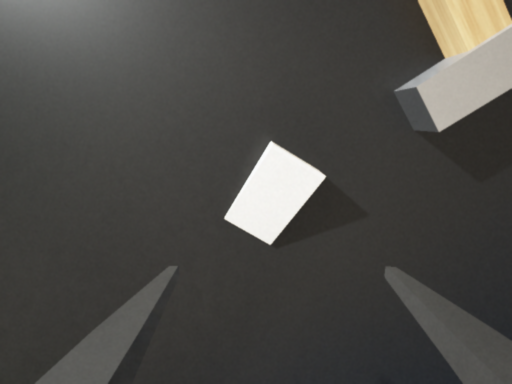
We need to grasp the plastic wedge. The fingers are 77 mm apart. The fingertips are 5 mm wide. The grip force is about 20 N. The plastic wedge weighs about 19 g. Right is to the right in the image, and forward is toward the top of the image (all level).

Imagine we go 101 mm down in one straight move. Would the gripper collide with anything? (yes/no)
yes
